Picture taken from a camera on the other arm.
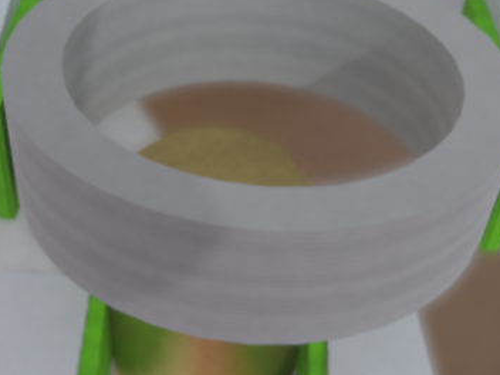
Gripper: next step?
It's lined up and straight, so slide it straight on.
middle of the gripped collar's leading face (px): (252, 177)
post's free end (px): (216, 175)
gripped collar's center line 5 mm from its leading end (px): (259, 113)
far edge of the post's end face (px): (221, 127)
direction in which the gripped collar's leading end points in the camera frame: [-0.06, 0.67, 0.74]
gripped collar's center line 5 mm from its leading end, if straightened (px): (259, 113)
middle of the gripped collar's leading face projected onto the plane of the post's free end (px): (251, 188)
